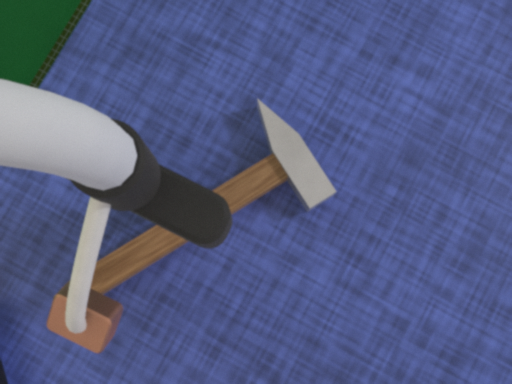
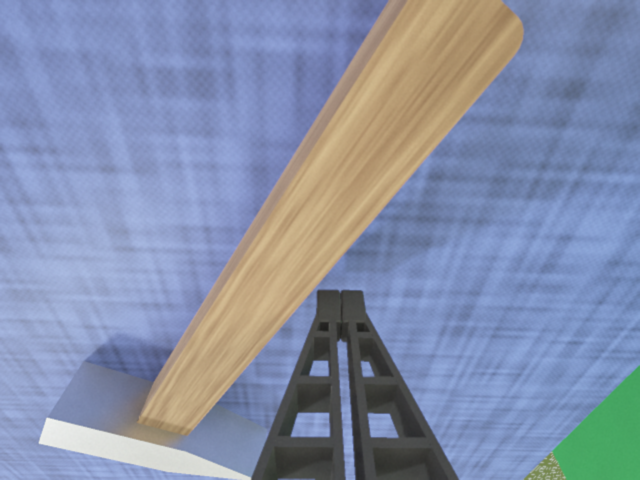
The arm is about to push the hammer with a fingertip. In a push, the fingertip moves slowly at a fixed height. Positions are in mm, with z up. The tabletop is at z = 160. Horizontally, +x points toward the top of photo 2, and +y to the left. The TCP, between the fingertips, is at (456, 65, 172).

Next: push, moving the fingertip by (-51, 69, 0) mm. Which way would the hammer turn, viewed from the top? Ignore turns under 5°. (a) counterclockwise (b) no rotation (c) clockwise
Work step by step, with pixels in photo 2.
The push goes from (339, 300) to (191, 375).
In photo 2, it goes mostly left.
The center of mass is at (160, 413). Projected to the push's height, it's at (162, 408).
The push's line passes above the center of mass.
Pushing left, above the center of mass, turns it counterclockwise.
Answer: a
